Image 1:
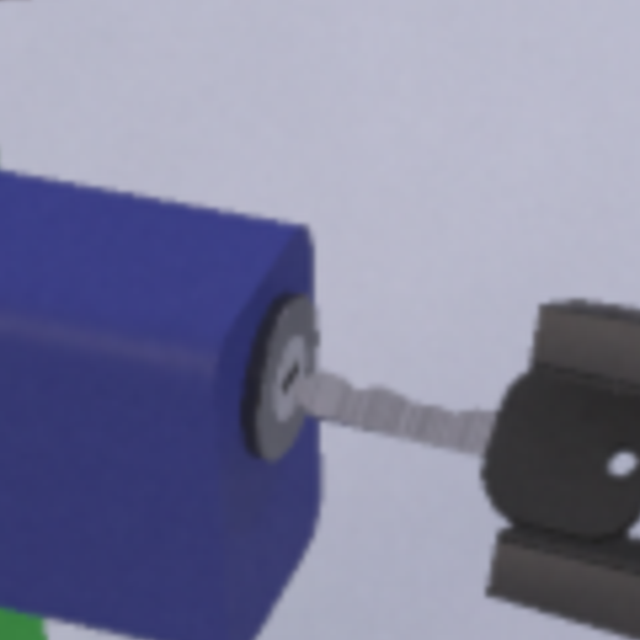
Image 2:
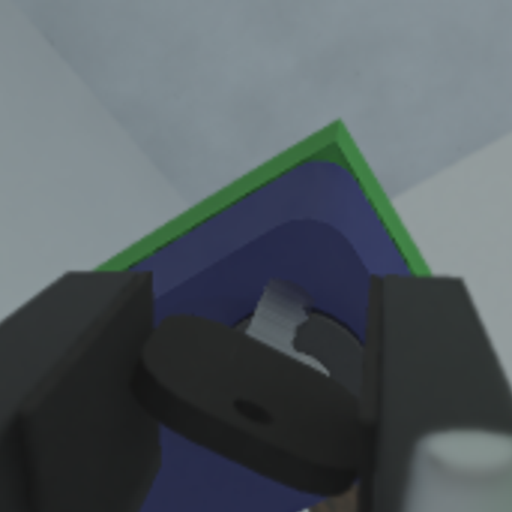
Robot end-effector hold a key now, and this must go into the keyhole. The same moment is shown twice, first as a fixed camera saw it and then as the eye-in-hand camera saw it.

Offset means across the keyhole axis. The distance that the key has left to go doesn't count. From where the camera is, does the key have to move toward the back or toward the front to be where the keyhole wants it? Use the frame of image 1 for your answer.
back
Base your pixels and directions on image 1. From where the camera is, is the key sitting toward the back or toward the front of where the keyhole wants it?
front
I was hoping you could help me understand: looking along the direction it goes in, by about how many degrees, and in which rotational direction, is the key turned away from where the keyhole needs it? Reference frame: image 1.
33° counterclockwise
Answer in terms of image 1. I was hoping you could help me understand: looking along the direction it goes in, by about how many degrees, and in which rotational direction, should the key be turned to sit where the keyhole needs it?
33° clockwise
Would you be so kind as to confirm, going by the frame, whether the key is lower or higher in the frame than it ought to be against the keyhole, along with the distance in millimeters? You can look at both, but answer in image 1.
Lower, 1.3 mm
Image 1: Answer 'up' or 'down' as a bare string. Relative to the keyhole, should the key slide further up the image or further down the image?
up
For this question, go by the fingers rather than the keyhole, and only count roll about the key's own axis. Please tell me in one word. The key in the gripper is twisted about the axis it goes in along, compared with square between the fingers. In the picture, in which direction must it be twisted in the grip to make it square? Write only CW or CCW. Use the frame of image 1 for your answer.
CCW
